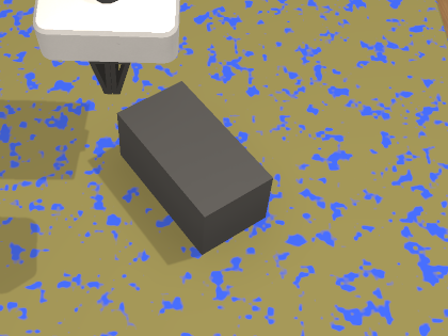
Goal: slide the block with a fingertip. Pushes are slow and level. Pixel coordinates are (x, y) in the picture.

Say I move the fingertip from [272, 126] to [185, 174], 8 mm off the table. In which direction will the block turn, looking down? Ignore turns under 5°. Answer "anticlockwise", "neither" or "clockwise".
anticlockwise
